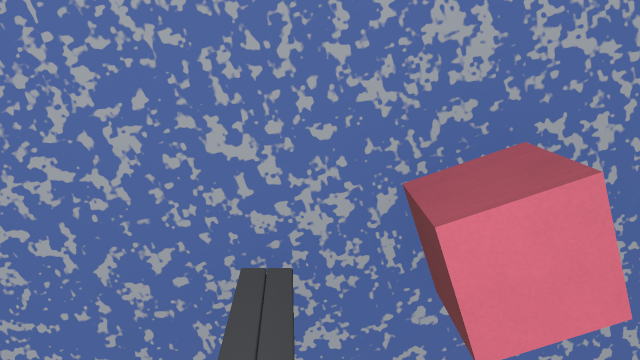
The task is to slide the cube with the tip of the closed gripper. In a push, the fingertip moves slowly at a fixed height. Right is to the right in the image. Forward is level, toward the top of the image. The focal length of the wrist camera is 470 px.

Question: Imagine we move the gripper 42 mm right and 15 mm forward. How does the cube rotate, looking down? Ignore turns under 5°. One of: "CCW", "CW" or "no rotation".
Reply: no rotation
